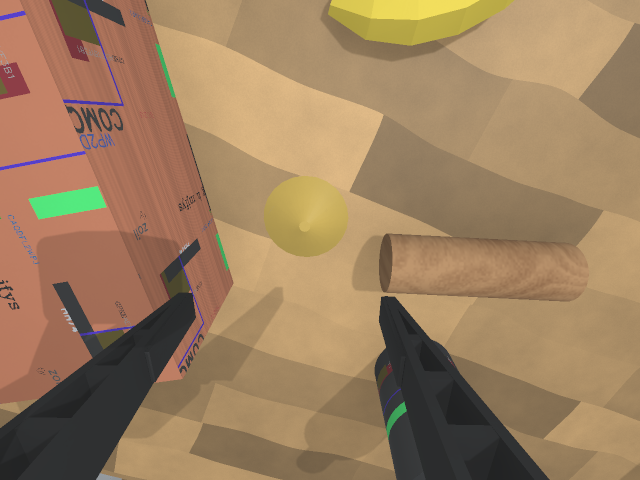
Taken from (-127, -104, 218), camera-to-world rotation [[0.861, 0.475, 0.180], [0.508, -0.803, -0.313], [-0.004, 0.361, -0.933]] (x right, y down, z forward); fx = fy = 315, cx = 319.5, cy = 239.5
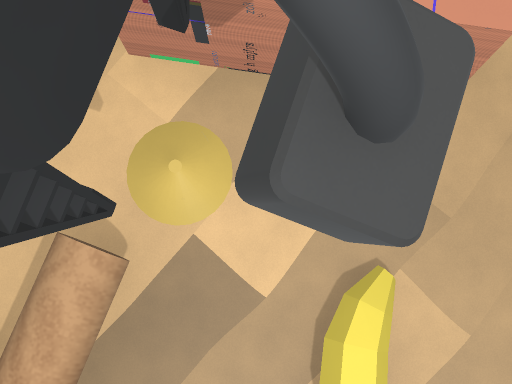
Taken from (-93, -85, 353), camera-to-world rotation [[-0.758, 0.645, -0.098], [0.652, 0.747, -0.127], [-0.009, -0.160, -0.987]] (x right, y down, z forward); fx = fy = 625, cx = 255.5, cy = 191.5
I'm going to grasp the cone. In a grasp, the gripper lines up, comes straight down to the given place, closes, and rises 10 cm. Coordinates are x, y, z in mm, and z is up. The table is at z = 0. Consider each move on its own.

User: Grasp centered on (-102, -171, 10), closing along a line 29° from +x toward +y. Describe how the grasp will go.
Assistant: It slips out of the fingers as they lift.

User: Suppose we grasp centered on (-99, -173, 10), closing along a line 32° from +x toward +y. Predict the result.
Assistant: It slips out of the fingers as they lift.
